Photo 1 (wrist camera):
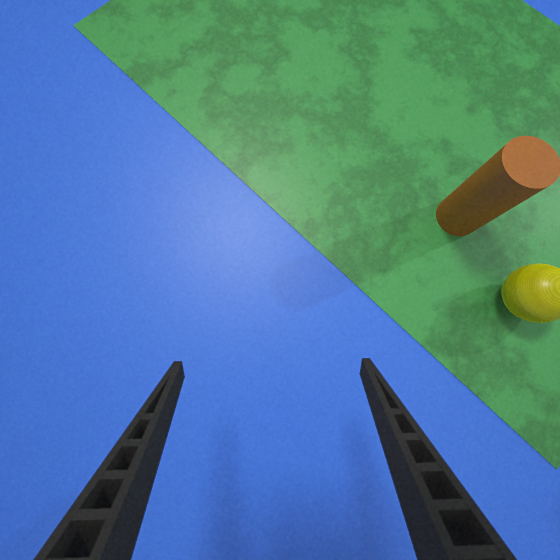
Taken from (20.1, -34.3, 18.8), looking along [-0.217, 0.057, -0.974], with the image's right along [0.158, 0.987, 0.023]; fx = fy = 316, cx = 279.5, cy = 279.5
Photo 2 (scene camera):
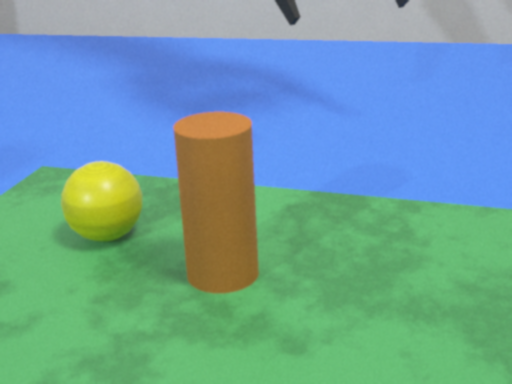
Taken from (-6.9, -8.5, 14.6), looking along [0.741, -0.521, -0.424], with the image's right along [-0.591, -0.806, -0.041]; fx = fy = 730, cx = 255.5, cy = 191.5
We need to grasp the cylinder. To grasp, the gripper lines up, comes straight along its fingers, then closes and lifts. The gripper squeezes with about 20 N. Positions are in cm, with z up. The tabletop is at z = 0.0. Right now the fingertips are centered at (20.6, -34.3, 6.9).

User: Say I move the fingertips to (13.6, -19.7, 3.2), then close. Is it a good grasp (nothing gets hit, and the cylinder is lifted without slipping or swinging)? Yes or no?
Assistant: Yes
